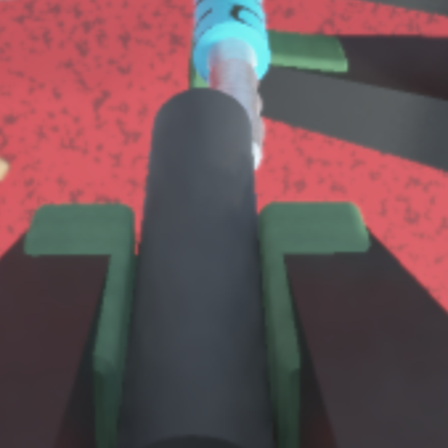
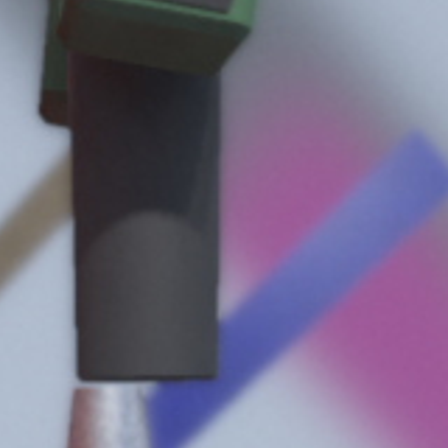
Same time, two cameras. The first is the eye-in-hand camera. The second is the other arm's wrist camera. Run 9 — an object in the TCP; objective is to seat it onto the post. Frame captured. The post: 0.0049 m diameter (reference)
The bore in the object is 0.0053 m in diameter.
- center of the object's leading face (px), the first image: (201,130)
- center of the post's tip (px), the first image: (237,156)
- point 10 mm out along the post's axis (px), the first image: (242,227)
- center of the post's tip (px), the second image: (107,386)
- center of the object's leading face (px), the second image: (147,382)
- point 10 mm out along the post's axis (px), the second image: (107,184)
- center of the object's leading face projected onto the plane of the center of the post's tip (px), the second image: (146,386)
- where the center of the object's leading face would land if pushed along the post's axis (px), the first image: (201,128)
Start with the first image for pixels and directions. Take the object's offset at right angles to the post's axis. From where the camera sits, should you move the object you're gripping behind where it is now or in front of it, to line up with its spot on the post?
Behind
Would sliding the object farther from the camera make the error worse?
No
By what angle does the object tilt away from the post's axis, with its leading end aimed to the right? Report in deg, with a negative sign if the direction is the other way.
1
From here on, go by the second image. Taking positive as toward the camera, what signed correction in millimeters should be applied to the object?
+3.3 mm
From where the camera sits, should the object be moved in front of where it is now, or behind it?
in front
